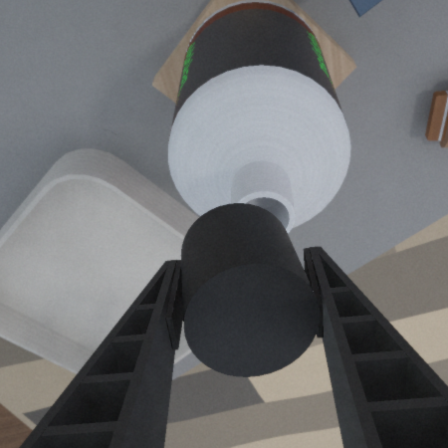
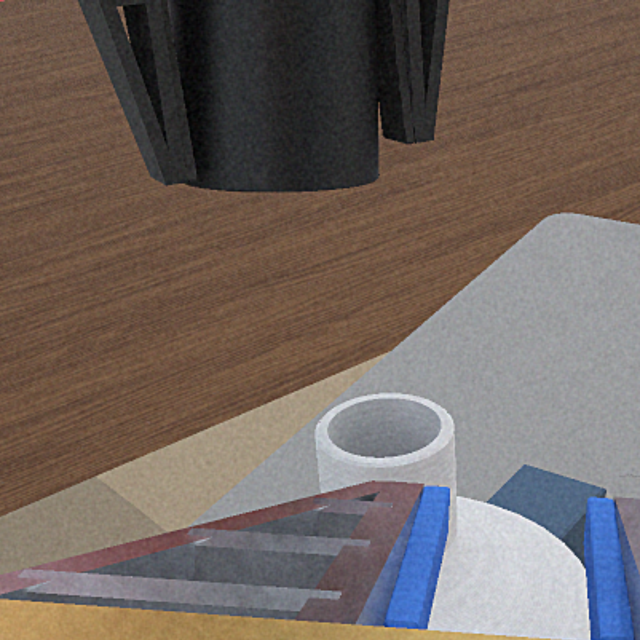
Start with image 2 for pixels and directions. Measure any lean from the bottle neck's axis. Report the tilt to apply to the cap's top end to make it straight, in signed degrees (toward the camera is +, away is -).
+13°
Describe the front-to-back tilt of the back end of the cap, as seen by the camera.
Leaning away from the camera
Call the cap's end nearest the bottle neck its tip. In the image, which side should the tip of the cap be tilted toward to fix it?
Right
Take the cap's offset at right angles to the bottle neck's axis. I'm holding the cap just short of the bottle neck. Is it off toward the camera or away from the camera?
It's off away from the camera.
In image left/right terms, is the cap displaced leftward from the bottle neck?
Yes
